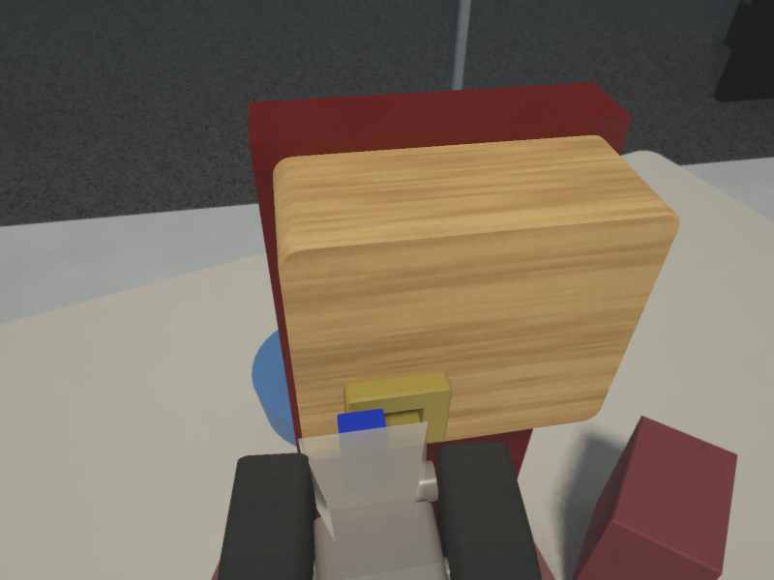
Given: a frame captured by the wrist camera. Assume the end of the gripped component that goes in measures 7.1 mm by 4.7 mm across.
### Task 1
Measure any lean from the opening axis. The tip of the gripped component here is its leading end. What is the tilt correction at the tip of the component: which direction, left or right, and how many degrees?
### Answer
Left, 2°

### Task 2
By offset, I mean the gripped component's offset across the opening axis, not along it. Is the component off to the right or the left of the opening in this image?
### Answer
The left

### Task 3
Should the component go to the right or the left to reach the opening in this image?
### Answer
The right

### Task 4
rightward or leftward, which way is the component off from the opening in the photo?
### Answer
leftward

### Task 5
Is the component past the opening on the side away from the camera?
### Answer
No

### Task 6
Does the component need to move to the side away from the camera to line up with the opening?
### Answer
Yes

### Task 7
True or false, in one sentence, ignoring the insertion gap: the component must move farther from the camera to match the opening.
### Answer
True, it must move farther from the camera.
